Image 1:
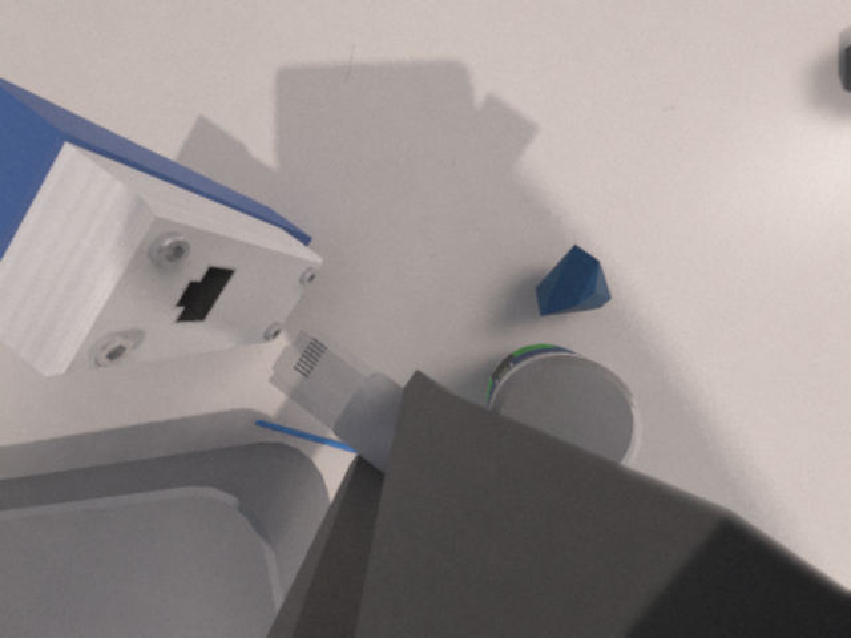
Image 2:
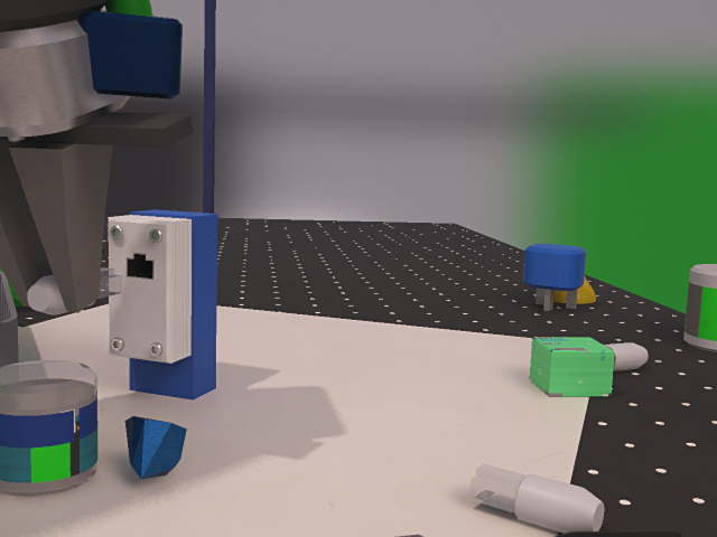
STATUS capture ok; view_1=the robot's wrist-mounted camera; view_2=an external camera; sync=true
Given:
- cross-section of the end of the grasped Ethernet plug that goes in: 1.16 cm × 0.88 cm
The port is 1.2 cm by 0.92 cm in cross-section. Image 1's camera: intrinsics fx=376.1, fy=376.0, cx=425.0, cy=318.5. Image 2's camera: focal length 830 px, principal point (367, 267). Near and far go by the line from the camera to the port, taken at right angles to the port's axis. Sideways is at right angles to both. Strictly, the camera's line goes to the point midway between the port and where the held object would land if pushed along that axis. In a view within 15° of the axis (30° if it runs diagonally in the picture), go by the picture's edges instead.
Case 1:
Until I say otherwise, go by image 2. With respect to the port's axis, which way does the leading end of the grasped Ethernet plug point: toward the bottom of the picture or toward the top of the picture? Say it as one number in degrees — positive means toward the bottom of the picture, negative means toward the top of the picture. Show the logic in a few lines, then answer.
Leading end at (109, 282)
30 mm back along its center line: (53, 294)
If it were straight, that would be at (53, 294)
The difference has a component of 0.0 px toward the top of the picture
At about 2.95 px/mm, that's 0.0 / 2.95 = 0.0 mm
Its rear end leans asin(0.0 / 30) = 0° that way
=> 0

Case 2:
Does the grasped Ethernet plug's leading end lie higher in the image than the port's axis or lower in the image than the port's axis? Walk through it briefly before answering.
Leading end at (109, 282), port at (139, 268)
Gap along the axis ≈ 19.0 mm
Pushed straight in, it lands at (139, 276)
Its miss has a component of 7.3 px toward the bottom of the picture
Scale that way ≈ 2.54 px/mm
Offset = 7.3 / 2.54 = 2.9 mm
=> lower

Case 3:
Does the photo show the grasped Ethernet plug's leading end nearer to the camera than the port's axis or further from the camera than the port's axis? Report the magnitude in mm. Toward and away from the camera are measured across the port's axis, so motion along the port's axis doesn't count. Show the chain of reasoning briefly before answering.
Image 2: leading end at (109, 282), port at (139, 268)
Image 1: leading end at (293, 352), port at (206, 295)
Let g be the gap along the axis, d the offset away from image 2's camera, and s the offset downward in image 2
s ≈ 2.9 mm
In image 2 it looks 11.8 mm out along the axis: 0.59 g + 0.81 d - 0.01 s = 11.8
In image 1 it looks 17.6 mm out along the axis: 0.85 g + 0.32 d + 0.42 s = 17.6
Solving: g = 19.0 mm, d = 0.8 mm
=> 0.8 mm further

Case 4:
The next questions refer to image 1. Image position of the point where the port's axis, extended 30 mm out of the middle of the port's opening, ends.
(332, 390)

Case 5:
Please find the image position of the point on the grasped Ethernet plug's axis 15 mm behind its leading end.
(356, 400)

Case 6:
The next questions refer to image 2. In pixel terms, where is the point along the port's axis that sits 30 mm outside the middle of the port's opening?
(90, 278)

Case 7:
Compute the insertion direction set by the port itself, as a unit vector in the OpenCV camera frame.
[0.34, -0.12, 0.93]

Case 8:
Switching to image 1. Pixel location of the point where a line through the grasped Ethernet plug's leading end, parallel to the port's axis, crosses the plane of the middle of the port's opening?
(217, 295)
